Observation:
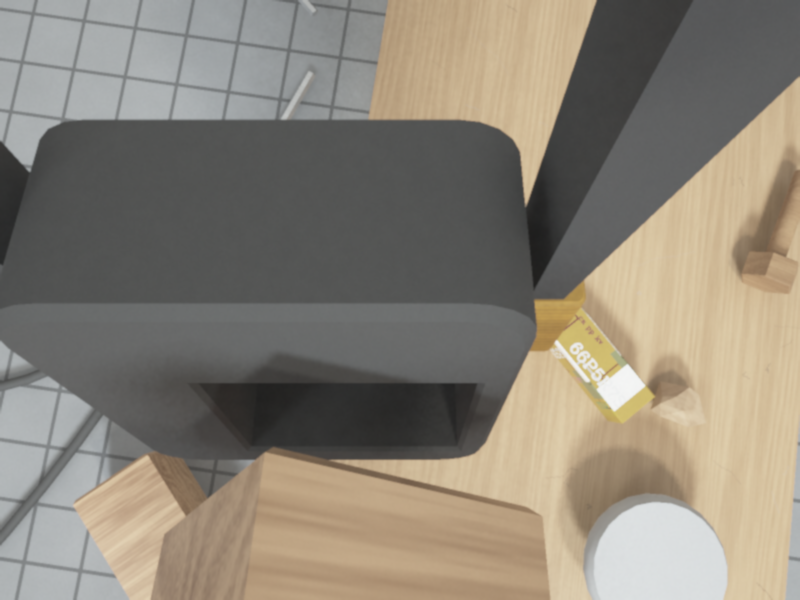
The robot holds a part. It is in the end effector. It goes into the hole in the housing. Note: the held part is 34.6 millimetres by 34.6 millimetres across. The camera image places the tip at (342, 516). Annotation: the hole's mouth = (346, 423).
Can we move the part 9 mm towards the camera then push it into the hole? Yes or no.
No. That move goes the wrong way. Tilt the part's rear end 9 degrees away from the camera, pivoting on its tip. Roll it 32 degrees counterclockwise, as seen from its rear end. Move the part 9 mm away from the camera. Then guide it straight in.

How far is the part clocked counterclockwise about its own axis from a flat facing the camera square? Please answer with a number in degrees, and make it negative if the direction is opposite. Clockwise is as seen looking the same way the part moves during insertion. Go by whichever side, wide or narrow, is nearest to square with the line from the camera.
-26
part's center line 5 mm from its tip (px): (339, 557)
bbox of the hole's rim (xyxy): [194, 384, 479, 450]
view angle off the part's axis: 74 degrees
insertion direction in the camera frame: [0.00, -0.90, 0.43]
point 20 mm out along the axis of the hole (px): (341, 570)
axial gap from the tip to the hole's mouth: 14 mm
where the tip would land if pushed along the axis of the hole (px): (346, 405)
